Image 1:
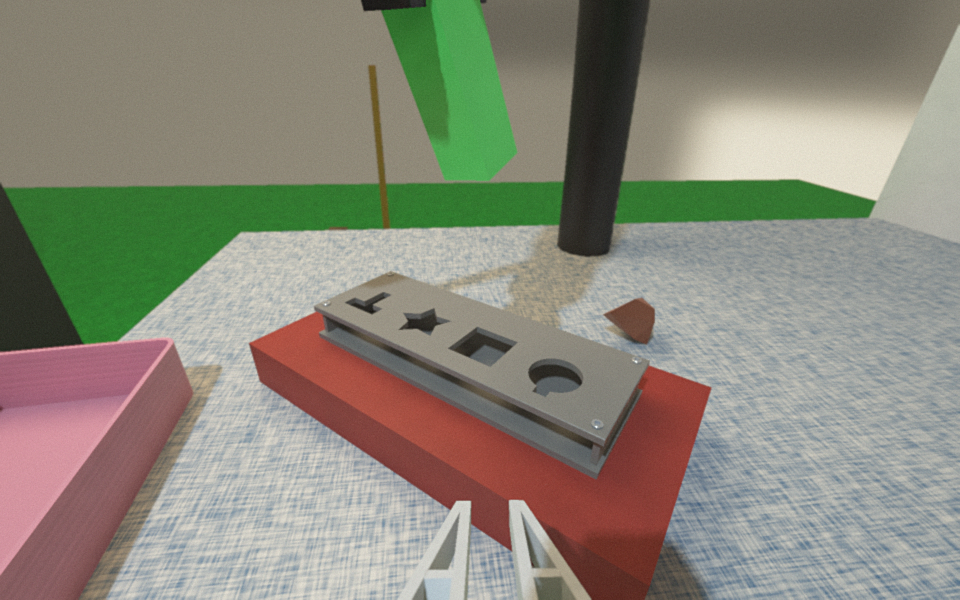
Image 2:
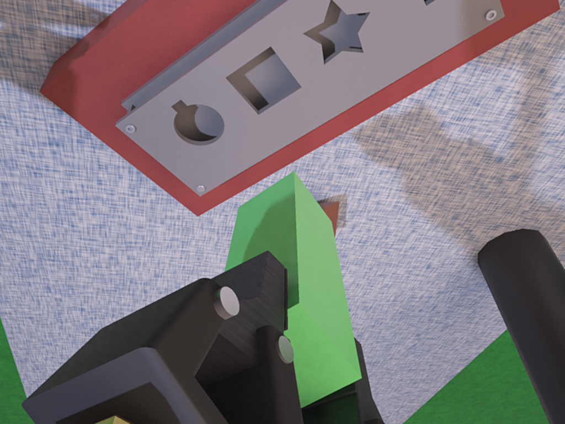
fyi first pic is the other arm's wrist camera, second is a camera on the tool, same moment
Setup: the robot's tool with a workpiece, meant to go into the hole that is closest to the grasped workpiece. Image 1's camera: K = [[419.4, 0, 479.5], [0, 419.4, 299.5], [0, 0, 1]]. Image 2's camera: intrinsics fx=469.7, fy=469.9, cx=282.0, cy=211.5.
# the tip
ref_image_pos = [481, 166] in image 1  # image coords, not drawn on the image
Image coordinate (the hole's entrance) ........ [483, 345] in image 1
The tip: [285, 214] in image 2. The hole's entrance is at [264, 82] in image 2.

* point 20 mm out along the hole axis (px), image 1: [484, 312]
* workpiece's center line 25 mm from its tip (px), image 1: [462, 107]
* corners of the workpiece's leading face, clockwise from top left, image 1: [444, 180], [473, 154], [517, 152], [489, 180]
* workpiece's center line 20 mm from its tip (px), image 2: [285, 241]
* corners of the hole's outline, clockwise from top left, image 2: [225, 77], [270, 46], [301, 87], [258, 114]
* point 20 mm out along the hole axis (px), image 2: [266, 105]
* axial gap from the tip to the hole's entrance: 91.6 mm
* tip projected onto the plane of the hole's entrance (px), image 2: [269, 78]
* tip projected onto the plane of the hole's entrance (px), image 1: [477, 343]
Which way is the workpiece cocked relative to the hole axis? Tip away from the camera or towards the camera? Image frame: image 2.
away
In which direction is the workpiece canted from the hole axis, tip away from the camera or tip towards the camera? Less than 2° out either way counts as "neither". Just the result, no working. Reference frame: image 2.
away
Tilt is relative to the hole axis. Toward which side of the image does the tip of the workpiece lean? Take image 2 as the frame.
Right
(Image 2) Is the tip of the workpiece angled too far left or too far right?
Too far right
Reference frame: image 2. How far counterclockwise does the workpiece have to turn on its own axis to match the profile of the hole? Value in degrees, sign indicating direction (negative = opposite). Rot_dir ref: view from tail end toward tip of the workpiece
0
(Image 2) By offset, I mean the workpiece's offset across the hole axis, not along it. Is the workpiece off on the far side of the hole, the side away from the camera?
No
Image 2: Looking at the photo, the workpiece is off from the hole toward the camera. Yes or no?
Yes
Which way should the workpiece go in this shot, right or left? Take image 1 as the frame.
It should go right.
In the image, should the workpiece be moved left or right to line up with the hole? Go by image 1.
Right
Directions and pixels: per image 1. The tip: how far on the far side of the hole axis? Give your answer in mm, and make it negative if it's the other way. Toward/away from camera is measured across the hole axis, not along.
1.7
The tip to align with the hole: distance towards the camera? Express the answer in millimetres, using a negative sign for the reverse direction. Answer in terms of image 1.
1.7
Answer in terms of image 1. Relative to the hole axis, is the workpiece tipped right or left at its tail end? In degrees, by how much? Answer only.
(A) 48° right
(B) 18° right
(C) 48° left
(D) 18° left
D
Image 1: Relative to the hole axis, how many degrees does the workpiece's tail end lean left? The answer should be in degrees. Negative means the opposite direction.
18
